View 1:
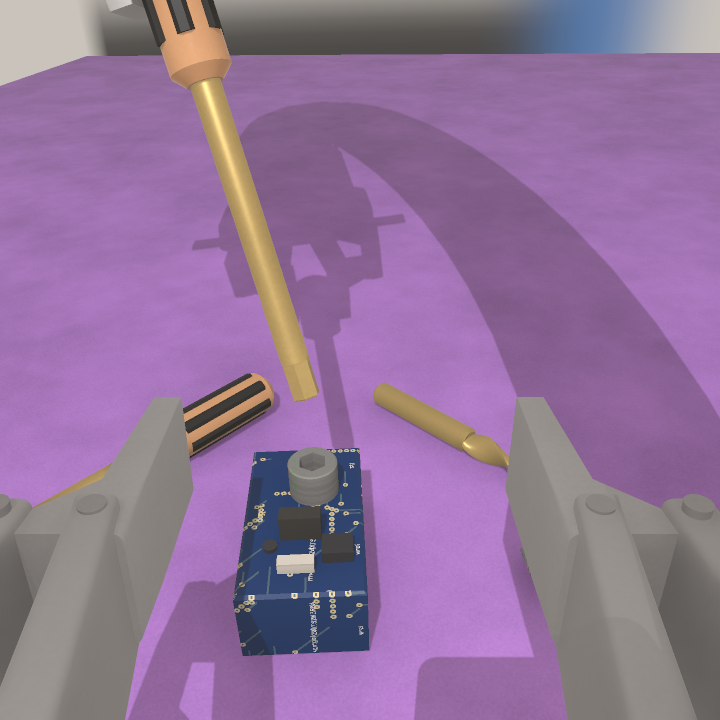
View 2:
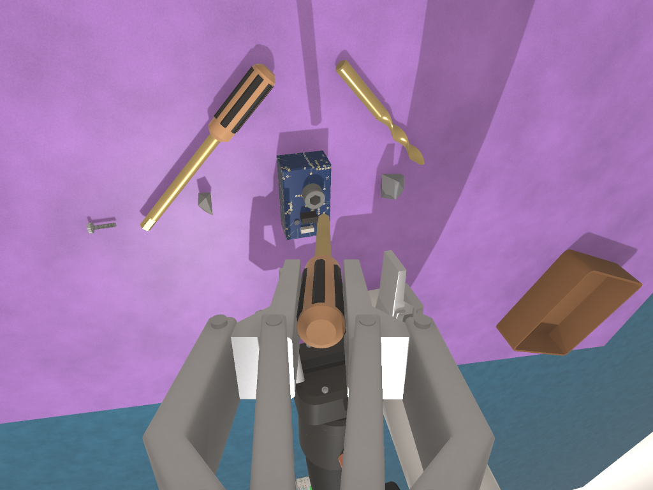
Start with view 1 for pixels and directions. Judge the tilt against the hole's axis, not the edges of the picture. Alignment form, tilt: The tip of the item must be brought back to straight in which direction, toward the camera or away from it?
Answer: The tip must be brought back 22° away from the camera.
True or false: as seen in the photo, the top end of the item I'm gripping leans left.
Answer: True
